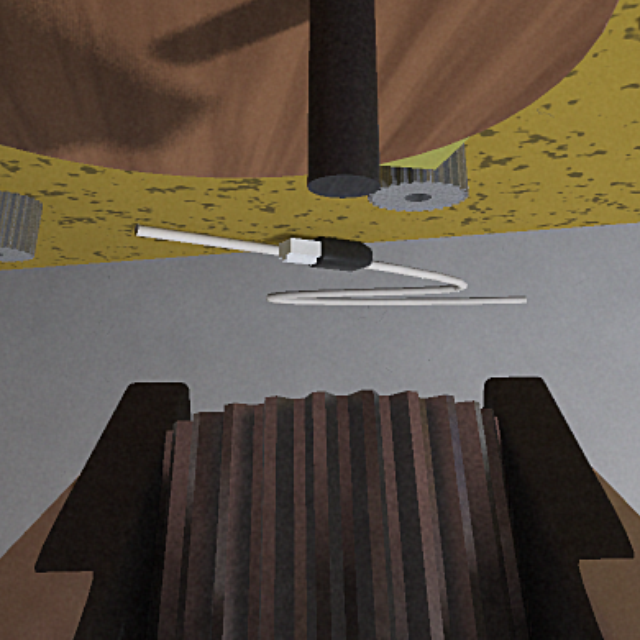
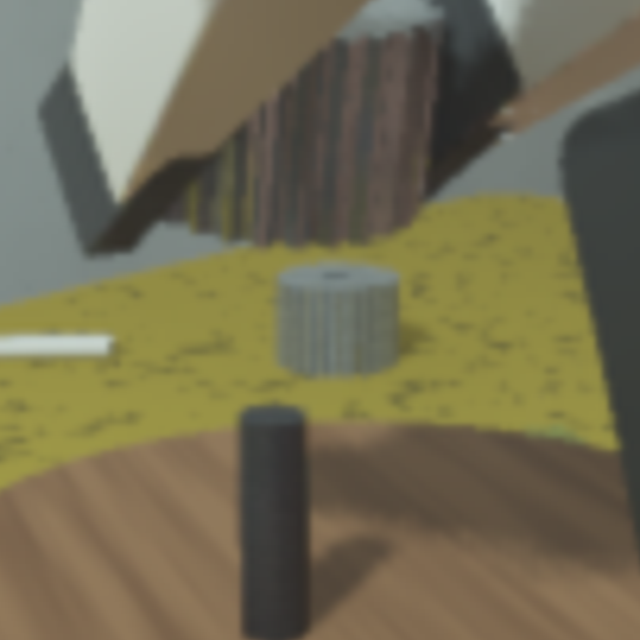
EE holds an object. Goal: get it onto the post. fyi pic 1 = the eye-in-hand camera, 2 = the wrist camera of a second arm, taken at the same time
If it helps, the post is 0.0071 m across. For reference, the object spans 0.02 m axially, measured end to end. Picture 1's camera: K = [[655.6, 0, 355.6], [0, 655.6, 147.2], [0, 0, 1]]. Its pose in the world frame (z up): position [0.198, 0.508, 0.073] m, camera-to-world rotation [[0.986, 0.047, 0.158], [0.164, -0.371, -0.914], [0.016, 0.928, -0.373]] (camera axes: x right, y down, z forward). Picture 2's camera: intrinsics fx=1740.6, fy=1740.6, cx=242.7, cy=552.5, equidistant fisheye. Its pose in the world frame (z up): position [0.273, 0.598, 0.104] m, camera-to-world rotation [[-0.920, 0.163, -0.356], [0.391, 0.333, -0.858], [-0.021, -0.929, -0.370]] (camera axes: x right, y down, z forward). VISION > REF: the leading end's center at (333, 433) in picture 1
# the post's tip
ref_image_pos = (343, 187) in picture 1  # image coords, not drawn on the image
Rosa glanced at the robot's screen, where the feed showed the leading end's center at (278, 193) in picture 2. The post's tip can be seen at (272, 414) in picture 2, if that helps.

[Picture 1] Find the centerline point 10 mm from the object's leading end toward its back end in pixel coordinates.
(338, 573)
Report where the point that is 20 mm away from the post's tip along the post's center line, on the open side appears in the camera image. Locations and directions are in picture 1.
(345, 408)
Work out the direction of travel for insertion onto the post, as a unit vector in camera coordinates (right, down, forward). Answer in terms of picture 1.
[-0.02, -0.93, 0.37]
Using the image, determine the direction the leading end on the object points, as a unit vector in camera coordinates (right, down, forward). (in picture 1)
[-0.06, -0.82, 0.57]
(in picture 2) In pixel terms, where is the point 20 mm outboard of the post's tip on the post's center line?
(268, 214)
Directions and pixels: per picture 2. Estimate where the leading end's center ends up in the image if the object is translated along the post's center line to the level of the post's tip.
(281, 412)
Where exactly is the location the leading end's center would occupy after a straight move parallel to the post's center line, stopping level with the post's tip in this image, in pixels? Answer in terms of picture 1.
(332, 187)
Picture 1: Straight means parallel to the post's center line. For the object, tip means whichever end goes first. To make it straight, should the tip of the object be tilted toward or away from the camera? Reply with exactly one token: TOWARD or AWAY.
TOWARD
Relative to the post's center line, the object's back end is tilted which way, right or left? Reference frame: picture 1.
right
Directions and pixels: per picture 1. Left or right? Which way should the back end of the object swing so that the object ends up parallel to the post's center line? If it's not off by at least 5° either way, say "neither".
neither
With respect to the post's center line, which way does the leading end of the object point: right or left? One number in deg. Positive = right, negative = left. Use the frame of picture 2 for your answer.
-5
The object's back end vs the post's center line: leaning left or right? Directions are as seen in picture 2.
right
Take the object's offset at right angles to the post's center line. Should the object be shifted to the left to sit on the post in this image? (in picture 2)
Yes
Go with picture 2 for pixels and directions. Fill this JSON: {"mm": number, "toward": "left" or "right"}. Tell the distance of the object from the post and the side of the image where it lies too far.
{"mm": 1, "toward": "right"}
